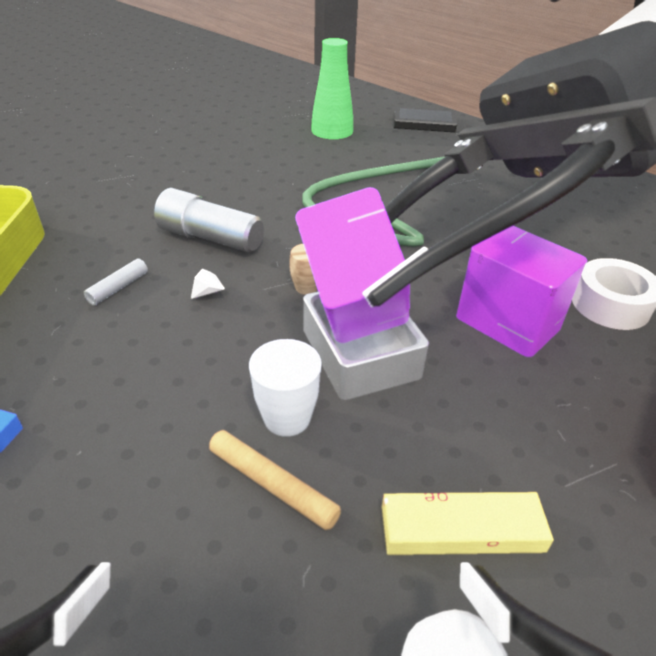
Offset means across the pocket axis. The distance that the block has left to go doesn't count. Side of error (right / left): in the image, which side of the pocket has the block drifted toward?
Left
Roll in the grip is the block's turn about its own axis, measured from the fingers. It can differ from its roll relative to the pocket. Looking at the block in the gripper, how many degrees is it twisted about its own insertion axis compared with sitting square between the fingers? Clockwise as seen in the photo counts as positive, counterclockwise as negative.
19.9°
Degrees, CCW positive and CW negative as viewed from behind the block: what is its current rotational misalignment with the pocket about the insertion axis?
-6.3°
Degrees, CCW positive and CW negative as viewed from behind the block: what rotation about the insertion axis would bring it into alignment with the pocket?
6.3°
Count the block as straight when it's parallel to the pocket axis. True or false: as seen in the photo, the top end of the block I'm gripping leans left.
True
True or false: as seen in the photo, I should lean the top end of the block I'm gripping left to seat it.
False
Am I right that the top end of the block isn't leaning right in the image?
Yes
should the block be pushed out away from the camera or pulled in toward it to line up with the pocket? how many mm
pulled in toward the camera, 4.4 mm
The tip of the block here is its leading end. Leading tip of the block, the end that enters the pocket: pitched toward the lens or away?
Away
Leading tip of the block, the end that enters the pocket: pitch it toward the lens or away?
Toward the lens
